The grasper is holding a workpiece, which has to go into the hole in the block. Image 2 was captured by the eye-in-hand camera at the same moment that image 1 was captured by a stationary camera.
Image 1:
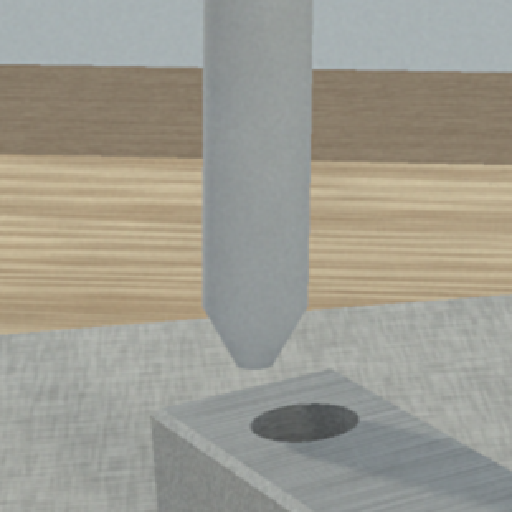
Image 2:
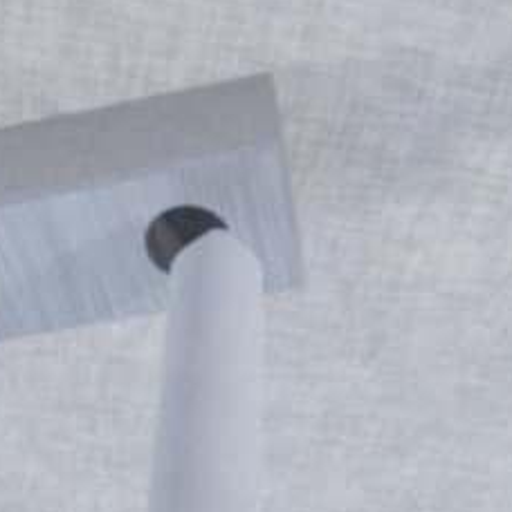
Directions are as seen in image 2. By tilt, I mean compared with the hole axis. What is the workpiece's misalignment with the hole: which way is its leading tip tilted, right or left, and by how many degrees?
Right, 2 degrees
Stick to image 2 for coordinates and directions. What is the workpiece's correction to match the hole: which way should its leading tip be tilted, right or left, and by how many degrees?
Left, 2 degrees
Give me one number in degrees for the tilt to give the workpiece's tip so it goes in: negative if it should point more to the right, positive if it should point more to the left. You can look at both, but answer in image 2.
+2°
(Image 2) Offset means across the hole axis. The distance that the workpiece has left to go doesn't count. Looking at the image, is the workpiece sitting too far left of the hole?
No
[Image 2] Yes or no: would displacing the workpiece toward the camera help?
No
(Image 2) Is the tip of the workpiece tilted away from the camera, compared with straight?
No
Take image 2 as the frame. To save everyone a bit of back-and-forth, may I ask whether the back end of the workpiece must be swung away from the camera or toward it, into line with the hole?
Toward
